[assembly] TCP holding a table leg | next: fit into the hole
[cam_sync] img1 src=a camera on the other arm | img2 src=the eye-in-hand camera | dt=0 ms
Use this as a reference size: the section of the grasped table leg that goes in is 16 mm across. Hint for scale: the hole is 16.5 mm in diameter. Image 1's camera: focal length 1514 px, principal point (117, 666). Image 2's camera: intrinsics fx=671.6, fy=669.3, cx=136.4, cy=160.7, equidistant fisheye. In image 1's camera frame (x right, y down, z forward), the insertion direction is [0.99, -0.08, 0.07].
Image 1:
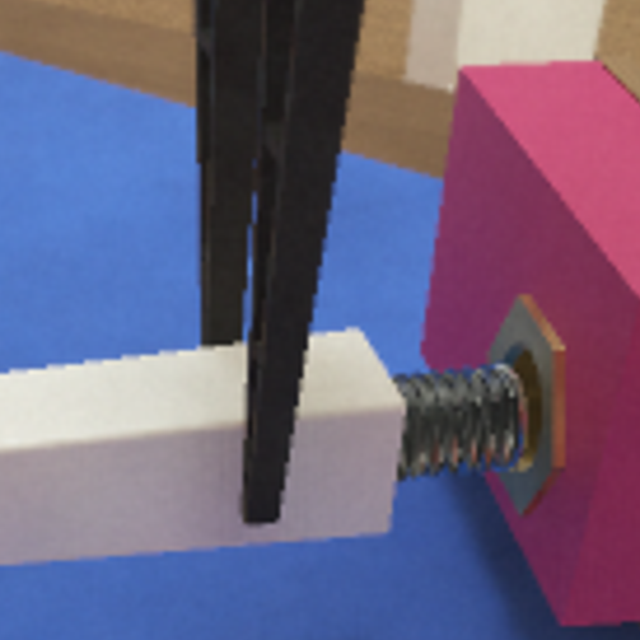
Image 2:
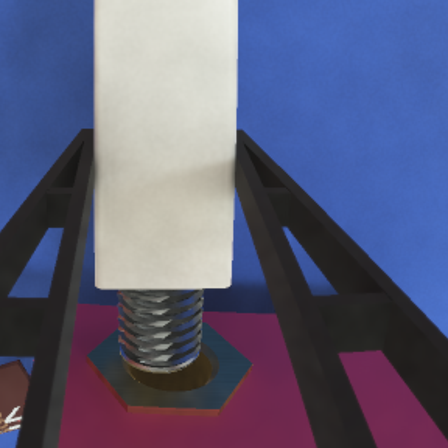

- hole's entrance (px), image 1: (519, 407)
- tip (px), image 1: (507, 416)
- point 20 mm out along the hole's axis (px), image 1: (387, 415)
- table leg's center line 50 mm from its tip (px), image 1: (175, 451)
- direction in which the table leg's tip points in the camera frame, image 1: [0.98, -0.12, 0.14]
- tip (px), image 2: (159, 349)
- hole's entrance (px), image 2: (170, 360)
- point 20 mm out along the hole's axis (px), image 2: (182, 272)
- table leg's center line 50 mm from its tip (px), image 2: (163, 95)
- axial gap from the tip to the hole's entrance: 0.0024 m
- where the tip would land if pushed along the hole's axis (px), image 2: (158, 359)
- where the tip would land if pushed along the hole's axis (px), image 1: (524, 415)
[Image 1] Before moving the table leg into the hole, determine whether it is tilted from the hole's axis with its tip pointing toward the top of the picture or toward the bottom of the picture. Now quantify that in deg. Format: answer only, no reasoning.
up, 2°
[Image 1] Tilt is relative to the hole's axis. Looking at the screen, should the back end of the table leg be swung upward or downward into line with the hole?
upward
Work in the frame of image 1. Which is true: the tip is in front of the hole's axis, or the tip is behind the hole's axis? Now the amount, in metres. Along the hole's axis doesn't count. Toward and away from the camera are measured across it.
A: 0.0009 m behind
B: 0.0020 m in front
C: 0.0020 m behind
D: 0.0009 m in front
B
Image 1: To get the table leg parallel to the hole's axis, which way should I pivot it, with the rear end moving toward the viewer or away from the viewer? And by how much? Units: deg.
away, 4°
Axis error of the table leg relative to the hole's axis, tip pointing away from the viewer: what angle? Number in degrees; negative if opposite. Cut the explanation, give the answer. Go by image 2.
+1
